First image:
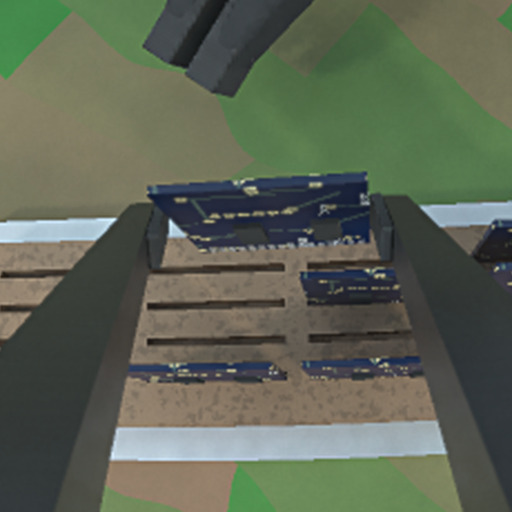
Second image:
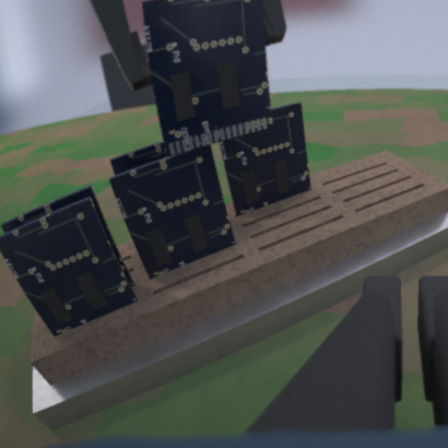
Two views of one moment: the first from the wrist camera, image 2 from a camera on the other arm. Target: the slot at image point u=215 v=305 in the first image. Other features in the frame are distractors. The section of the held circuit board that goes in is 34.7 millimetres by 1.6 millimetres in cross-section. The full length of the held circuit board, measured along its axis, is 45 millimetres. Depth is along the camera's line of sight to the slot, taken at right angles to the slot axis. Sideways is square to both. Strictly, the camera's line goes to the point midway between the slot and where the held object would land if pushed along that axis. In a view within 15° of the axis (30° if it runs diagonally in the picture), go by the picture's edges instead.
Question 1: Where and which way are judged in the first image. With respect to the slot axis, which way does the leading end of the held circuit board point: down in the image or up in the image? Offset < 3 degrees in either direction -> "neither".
neither

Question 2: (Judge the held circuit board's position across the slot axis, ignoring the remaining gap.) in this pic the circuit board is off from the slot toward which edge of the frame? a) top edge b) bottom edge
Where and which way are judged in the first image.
a

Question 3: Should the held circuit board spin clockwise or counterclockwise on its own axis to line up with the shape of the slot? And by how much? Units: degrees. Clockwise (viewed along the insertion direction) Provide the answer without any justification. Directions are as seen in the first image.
1 degree clockwise
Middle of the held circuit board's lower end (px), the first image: [285, 244]
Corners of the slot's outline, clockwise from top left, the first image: [147, 302], [285, 298], [285, 307], [147, 310]
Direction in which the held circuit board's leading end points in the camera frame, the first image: [0.10, 0.27, 0.96]
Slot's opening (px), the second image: [292, 221]
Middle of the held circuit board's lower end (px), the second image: [220, 140]
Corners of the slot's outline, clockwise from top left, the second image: [249, 236], [330, 204], [332, 207], [250, 238]
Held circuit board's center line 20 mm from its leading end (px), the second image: [211, 76]
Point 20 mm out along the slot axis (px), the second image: [284, 174]
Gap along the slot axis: 41.1 mm
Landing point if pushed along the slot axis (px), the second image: [246, 248]
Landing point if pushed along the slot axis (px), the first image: [298, 278]

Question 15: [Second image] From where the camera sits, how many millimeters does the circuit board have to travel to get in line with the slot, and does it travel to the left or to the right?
18.8 mm, to the right

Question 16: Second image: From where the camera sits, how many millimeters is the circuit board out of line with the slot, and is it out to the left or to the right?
18.8 mm, to the left
